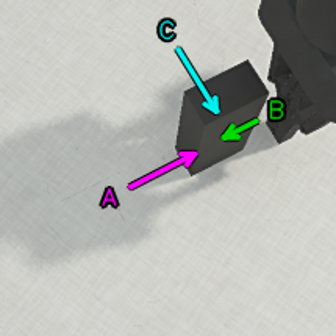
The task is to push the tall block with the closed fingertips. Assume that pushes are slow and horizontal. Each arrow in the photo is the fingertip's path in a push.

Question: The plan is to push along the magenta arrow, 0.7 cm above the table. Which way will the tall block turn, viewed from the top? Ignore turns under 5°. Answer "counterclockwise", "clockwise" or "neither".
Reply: neither
